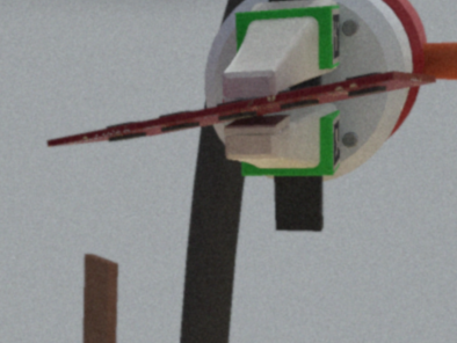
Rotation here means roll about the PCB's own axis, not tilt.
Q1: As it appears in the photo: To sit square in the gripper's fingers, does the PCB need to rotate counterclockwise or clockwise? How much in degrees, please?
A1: clockwise, 9°
